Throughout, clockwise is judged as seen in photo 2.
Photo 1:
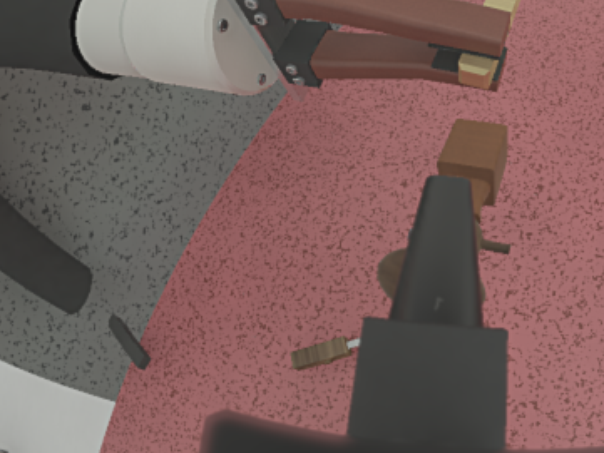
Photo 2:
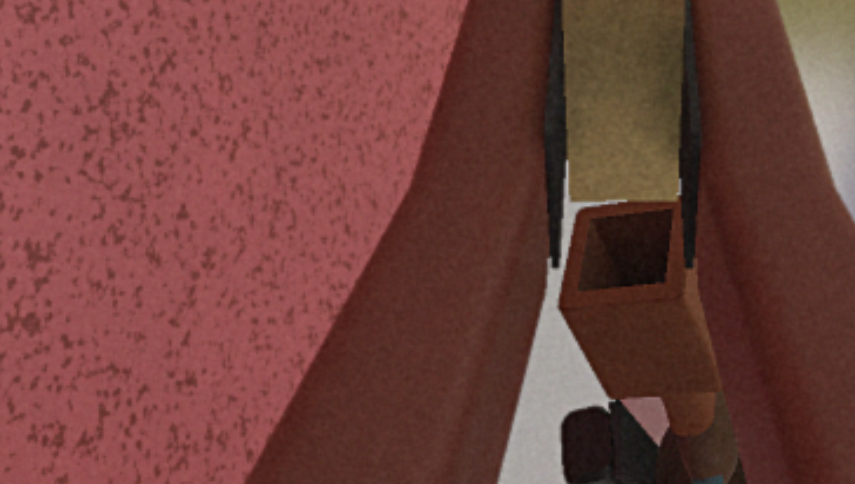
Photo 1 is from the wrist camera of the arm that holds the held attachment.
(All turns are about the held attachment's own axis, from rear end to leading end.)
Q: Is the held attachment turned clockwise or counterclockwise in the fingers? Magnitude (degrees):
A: Clockwise, 9.0°
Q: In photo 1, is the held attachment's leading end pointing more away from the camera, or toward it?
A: Away
